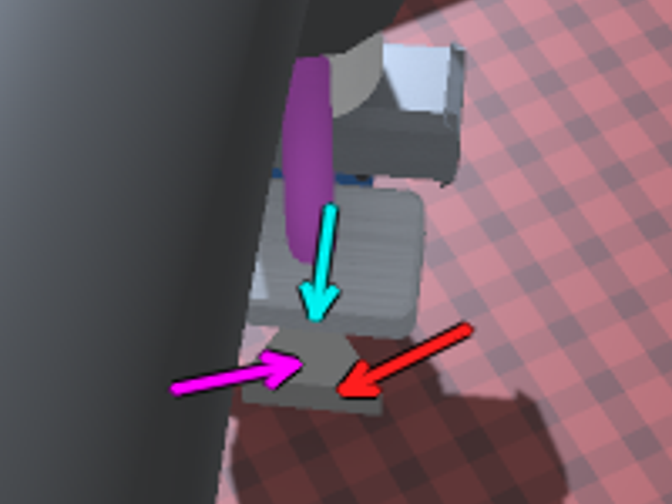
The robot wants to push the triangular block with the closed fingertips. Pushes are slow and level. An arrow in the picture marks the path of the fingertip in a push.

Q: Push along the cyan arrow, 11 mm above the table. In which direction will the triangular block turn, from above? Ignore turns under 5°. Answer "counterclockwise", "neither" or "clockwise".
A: neither

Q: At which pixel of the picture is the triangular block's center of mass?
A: (312, 364)

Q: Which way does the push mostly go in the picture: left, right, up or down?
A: down

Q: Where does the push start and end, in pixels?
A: From (330, 208) to (315, 315)
